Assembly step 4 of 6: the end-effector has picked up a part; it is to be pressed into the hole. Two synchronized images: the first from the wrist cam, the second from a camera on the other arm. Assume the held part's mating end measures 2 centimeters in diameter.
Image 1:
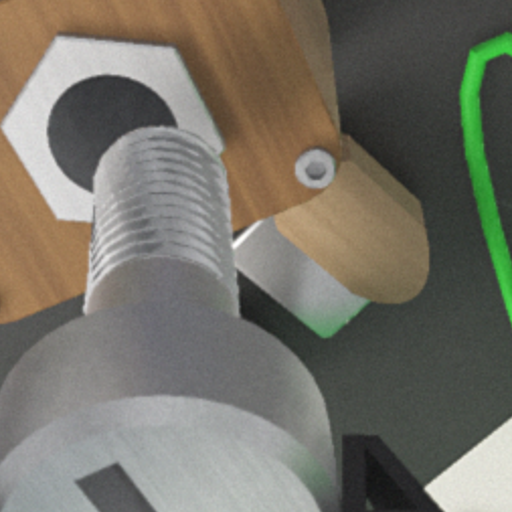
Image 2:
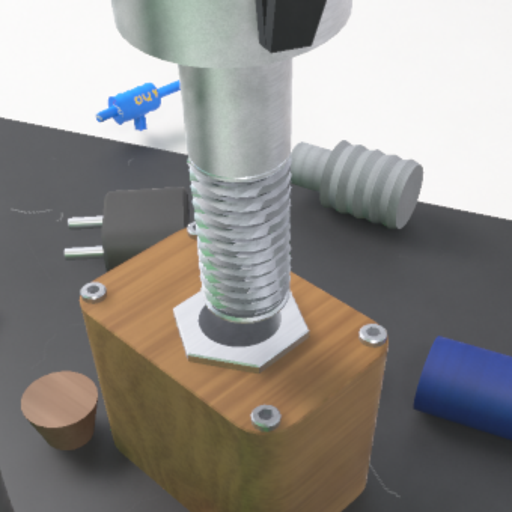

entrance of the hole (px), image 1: x=113, y=138
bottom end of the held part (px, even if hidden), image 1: x=162, y=185
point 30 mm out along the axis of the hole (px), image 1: x=95, y=230
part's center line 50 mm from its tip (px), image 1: x=162, y=384
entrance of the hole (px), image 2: x=239, y=318
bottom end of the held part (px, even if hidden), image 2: x=246, y=294
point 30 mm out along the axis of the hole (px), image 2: x=235, y=211
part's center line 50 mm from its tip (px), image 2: x=235, y=76
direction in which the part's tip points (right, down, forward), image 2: [0.04, 0.58, 0.81]
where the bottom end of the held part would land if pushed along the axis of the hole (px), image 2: x=247, y=340
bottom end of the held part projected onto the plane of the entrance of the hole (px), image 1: x=167, y=144
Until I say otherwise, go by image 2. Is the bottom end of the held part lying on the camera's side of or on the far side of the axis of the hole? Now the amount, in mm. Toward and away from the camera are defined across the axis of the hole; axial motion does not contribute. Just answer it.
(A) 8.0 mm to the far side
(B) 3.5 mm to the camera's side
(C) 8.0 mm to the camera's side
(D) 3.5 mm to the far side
C
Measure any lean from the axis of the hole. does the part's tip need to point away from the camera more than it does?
no
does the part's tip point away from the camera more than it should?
yes
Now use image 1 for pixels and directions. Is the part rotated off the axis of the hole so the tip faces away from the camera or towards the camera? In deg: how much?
towards, 1 degree
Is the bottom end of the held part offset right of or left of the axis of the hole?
right
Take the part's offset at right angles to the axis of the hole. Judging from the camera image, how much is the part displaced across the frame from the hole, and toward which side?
8.2 mm toward the right
